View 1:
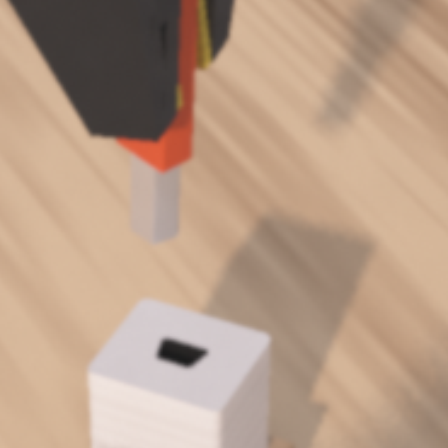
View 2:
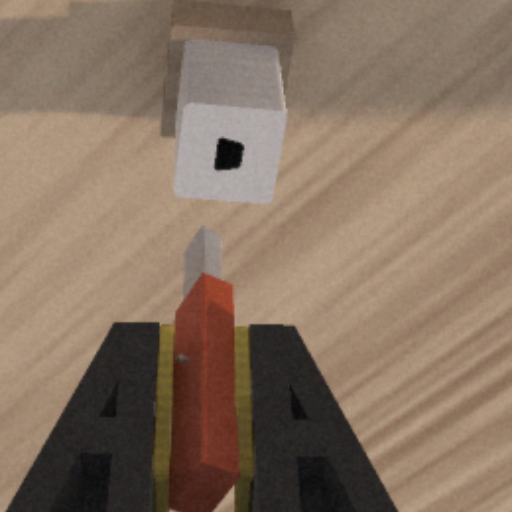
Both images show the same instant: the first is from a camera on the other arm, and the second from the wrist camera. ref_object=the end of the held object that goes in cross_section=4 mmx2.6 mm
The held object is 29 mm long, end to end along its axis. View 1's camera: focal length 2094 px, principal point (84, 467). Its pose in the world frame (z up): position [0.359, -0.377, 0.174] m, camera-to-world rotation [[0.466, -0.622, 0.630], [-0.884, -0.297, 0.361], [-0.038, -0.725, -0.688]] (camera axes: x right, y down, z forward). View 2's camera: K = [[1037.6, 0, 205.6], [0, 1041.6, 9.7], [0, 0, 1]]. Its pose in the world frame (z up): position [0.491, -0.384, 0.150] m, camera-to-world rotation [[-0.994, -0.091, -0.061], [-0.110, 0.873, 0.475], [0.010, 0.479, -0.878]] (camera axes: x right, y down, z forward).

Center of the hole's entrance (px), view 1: (179, 353)
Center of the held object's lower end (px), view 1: (152, 231)
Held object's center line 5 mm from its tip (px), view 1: (153, 181)
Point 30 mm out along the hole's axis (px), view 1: (177, 46)
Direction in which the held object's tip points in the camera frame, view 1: [0.00, 0.72, 0.69]
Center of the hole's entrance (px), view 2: (229, 155)
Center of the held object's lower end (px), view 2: (203, 242)
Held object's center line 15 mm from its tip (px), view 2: (203, 354)
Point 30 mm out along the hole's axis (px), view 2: (240, 376)
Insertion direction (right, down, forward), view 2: [-0.01, -0.48, 0.88]
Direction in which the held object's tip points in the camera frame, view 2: [0.00, -0.45, 0.89]
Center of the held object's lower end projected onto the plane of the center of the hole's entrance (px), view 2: (203, 180)
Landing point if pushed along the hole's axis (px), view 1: (153, 325)
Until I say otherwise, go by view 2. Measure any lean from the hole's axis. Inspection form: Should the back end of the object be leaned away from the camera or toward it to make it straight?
The back end should be leaned 2° away from the camera.
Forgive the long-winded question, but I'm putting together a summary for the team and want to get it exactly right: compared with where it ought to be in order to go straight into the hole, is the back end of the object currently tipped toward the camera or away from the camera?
Toward
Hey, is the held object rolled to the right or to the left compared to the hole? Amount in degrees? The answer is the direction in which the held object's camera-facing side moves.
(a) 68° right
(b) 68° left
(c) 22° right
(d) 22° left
c
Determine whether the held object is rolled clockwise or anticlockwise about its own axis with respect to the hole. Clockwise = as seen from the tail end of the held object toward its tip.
Clockwise
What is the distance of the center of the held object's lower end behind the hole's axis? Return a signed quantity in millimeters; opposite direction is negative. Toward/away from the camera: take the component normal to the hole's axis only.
+3.3
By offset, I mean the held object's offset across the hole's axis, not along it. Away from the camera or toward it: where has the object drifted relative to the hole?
Away from it
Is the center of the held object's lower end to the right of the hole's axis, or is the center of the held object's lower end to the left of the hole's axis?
Left
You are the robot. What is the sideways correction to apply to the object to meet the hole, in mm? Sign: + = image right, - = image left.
+2.9 mm
